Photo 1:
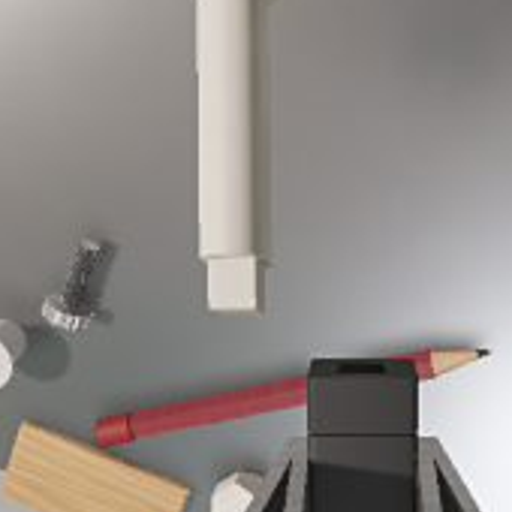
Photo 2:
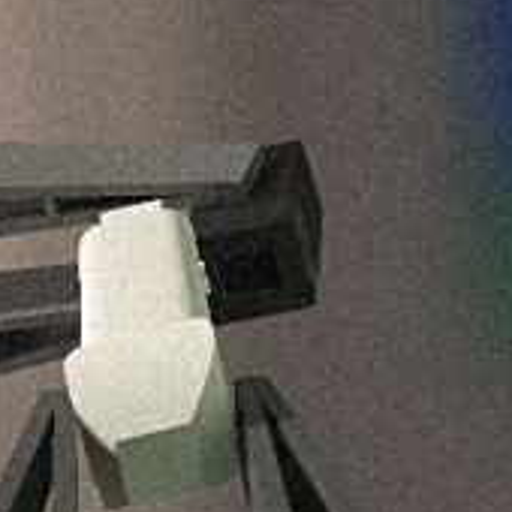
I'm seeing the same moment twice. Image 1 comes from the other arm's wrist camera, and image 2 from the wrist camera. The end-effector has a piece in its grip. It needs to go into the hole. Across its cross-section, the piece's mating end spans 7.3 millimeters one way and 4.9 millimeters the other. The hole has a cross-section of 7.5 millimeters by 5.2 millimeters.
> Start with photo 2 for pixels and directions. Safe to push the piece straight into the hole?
No. Tilt the piece's back end 10 degrees to the left and 6 degrees further from the camera, pivoting on its tip. Turn it 4 degrees anticlockwise, as seen from its back end. Move the piece 15.0 mm to the right and 7.1 mm further from the camera. Then push it straight in.
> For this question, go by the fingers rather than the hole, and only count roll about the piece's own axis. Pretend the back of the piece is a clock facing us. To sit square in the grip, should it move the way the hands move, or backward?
It should move the way the hands move, 11°.
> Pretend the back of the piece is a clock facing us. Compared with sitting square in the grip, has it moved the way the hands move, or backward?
It has moved backward, 11°.
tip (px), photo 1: [237, 311]
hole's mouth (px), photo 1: [362, 367]
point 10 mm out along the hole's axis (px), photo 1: [362, 280]
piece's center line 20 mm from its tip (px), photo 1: [235, 124]
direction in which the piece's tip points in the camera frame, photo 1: [0.01, 1.00, 0.01]
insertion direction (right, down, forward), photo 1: [0.01, 0.98, 0.22]
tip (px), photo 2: [135, 224]
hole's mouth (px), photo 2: [248, 274]
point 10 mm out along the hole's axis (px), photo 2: [242, 316]
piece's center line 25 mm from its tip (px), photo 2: [145, 323]
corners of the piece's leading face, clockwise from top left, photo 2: [101, 212], [160, 198], [169, 235], [110, 249]
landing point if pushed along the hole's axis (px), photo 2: [144, 195]
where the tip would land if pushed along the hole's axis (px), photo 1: [239, 382]
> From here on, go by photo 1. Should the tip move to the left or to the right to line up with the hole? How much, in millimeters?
13.9 mm right
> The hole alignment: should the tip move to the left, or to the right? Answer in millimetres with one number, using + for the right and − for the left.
+13.9
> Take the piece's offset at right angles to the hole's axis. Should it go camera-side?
No.
